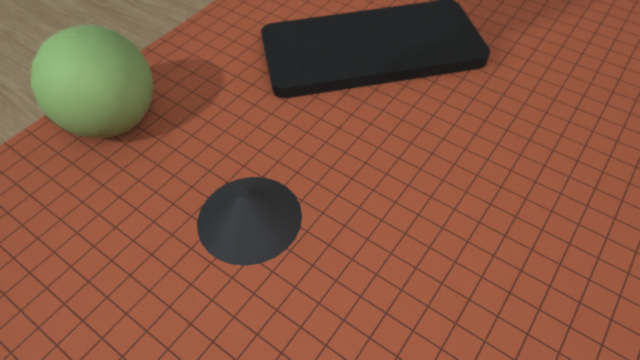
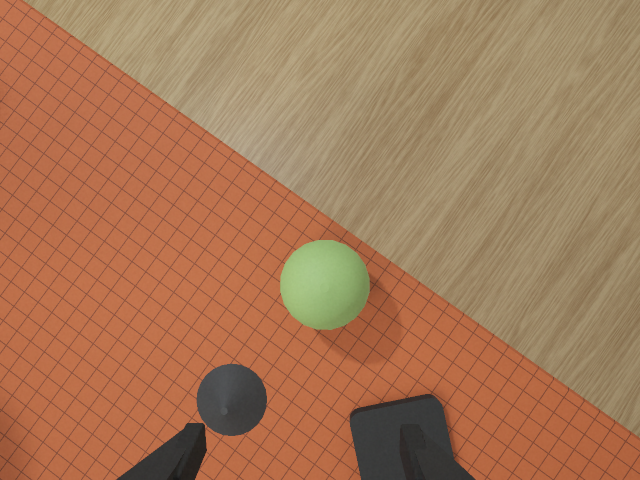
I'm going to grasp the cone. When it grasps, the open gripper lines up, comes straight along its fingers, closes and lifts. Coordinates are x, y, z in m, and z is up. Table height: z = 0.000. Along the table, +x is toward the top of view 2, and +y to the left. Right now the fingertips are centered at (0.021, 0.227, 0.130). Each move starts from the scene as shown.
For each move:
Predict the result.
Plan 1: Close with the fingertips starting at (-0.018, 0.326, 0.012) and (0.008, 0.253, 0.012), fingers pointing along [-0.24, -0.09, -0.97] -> It slips out of the fingers as they lift.
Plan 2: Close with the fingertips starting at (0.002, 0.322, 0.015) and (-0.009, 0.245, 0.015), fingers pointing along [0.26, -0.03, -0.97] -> It slips out of the fingers as they lift.
